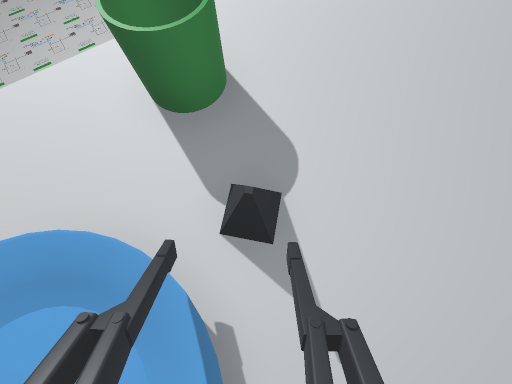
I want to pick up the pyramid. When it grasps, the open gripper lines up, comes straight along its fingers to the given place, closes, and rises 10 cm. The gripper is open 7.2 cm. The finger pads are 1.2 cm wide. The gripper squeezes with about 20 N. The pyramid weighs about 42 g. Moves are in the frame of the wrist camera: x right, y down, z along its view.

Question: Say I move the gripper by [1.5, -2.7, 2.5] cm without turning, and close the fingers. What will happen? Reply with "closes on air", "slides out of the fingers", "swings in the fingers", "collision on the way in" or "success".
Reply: success

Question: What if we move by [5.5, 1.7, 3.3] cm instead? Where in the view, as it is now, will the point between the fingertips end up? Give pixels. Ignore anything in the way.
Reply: [305, 260]
